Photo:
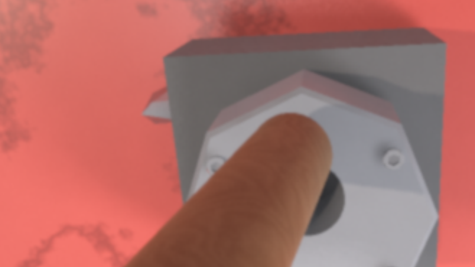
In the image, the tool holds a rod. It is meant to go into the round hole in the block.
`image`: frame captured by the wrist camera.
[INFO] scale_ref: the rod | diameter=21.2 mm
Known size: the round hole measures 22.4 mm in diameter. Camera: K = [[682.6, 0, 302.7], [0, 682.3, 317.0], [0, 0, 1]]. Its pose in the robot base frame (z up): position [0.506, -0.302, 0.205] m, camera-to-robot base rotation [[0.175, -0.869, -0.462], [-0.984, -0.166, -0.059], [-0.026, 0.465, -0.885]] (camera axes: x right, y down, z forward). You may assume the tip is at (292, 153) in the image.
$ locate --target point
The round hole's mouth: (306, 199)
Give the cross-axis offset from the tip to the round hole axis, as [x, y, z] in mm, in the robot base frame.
[-16.7, -6.3, 0.0]

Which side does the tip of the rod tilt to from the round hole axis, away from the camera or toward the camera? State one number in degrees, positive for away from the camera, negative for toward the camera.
0

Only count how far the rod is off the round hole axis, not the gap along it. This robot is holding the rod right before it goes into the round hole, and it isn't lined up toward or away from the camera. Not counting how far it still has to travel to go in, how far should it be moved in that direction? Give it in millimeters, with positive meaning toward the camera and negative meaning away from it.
-17 mm

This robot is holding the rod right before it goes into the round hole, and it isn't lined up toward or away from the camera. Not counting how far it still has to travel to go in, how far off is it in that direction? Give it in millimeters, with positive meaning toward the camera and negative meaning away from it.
+17 mm

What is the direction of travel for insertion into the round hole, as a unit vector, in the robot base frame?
[0.00, 0.00, -1.00]

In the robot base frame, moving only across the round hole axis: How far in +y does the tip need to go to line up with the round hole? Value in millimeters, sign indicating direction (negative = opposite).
-6

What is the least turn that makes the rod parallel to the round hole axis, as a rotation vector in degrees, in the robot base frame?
[6, 0, 0]

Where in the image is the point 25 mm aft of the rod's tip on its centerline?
(275, 179)

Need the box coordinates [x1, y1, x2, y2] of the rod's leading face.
[259, 119, 325, 185]

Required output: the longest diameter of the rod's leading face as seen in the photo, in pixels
67

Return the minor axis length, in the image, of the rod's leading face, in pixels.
64

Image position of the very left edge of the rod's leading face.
(260, 148)

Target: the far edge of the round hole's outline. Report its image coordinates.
(302, 235)

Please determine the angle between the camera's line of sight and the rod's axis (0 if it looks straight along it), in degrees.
16

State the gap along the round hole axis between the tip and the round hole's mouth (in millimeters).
16

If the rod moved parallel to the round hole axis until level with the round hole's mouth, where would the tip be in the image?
(294, 139)

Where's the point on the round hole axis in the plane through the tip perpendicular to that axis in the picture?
(305, 217)

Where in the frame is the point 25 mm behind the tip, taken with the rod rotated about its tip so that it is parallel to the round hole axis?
(288, 181)
